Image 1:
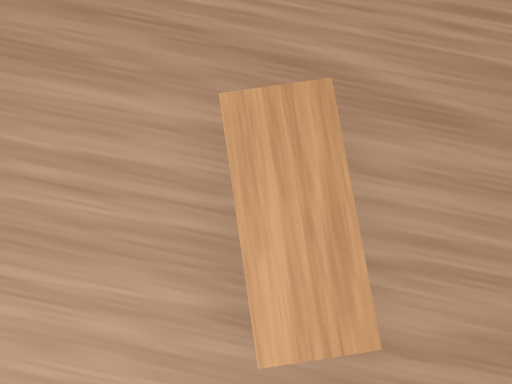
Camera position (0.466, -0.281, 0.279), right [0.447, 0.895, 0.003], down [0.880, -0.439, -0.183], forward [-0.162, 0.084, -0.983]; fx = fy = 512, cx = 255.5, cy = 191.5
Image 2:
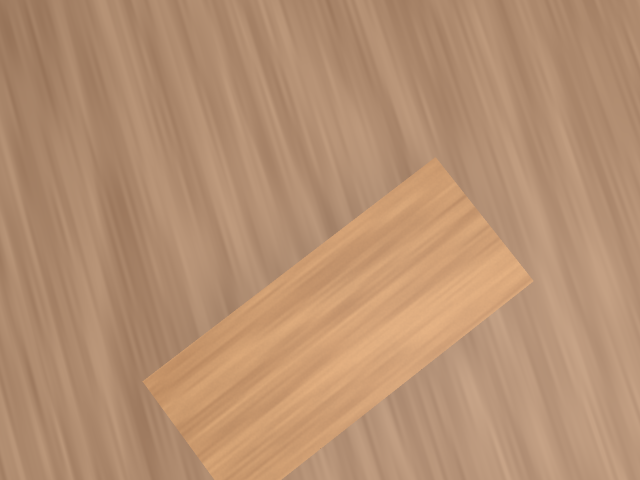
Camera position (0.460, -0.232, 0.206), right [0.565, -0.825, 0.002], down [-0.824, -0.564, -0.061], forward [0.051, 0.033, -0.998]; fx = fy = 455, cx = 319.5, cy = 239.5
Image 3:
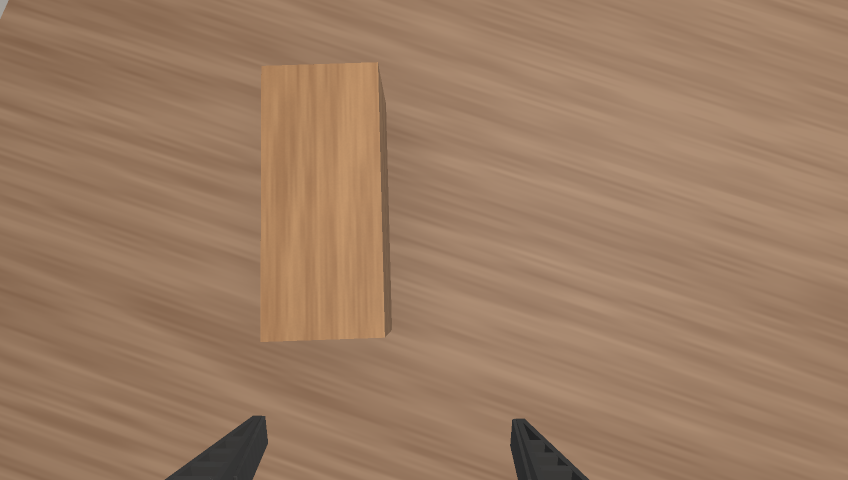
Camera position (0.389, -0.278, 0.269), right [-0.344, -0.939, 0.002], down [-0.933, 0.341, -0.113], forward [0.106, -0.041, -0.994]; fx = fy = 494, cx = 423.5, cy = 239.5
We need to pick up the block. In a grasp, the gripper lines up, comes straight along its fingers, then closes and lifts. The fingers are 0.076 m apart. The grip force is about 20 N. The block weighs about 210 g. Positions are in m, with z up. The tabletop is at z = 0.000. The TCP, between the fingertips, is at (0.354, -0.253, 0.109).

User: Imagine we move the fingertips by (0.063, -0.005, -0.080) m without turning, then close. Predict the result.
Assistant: A finger hits the block on the way in.

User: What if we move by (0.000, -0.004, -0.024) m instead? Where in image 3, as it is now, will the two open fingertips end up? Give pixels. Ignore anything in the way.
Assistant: (299, 407) and (511, 409)

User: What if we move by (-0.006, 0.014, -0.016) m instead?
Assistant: (246, 447) and (469, 450)
